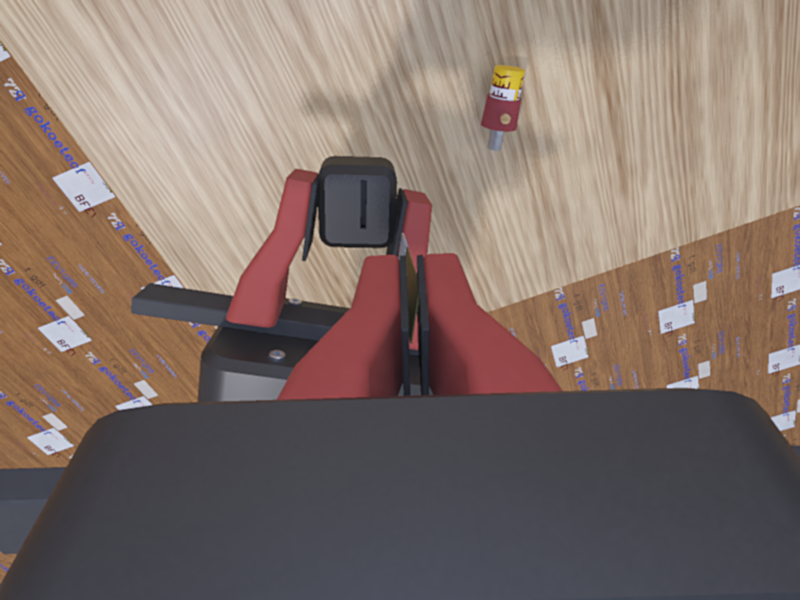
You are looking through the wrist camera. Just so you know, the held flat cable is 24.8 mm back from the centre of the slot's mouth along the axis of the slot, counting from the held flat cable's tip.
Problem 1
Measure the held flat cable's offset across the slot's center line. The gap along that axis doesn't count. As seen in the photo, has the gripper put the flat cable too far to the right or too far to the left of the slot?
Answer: It has put it too far to the right.

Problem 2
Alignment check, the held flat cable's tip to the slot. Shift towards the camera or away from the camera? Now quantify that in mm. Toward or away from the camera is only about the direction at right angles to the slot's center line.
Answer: Towards, 8.2 mm

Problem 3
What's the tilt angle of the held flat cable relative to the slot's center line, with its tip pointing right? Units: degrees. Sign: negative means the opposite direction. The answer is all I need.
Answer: -2

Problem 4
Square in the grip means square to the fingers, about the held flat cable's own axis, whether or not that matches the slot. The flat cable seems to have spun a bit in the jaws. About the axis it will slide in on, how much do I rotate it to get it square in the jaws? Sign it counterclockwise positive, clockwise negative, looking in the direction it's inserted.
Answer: 9°

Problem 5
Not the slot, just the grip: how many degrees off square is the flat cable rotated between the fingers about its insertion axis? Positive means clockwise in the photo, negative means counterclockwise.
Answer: 9°

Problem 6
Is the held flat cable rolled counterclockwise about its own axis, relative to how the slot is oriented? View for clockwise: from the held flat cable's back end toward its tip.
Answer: No

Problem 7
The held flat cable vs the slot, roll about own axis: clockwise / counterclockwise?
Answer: Clockwise

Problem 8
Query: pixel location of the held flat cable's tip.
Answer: [399, 257]

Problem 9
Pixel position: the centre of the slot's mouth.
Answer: [363, 205]

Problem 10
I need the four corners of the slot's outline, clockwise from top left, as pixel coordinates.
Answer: [361, 181], [366, 181], [365, 228], [361, 228]

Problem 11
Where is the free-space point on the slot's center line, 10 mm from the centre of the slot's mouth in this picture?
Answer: [363, 214]

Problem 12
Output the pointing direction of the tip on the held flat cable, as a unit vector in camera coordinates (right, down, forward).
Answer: [-0.10, -0.44, 0.89]

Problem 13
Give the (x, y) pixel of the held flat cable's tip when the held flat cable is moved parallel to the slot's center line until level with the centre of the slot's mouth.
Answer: [394, 228]
